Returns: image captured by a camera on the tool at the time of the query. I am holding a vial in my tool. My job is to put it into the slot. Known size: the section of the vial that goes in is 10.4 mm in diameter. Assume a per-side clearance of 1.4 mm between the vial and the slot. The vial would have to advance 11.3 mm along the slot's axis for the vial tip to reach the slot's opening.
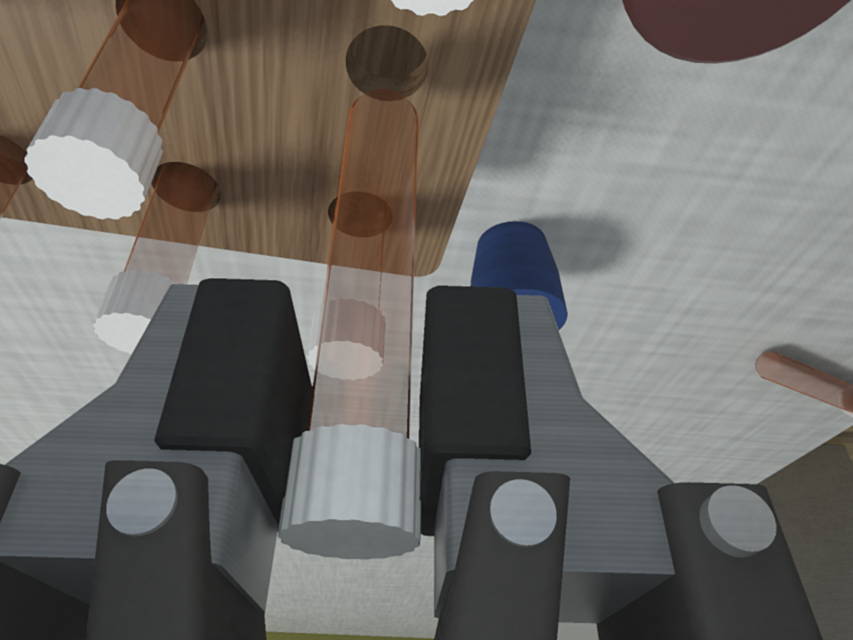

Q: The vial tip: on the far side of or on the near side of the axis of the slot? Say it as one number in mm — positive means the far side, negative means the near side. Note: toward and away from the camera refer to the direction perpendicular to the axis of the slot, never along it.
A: 1
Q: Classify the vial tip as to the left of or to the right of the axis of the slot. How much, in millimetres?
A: 0 mm
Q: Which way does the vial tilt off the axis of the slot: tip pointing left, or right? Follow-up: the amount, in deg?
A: left, 0.1 deg
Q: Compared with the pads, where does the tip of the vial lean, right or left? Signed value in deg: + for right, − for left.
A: 0.0
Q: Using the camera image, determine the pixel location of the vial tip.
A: [383, 116]
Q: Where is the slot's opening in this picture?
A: [386, 65]
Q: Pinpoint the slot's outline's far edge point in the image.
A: [384, 100]
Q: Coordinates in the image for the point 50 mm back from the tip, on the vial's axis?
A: [359, 420]
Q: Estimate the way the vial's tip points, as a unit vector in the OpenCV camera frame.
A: [0.02, -0.82, 0.58]
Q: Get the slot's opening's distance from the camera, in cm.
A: 10.6 cm
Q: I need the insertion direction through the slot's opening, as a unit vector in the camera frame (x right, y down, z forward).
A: [0.02, -0.82, 0.57]
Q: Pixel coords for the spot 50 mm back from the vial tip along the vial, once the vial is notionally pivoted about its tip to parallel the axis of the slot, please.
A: [358, 422]
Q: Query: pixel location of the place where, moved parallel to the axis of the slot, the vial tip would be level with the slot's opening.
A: [387, 72]
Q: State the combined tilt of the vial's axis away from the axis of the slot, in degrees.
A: 0.4 deg
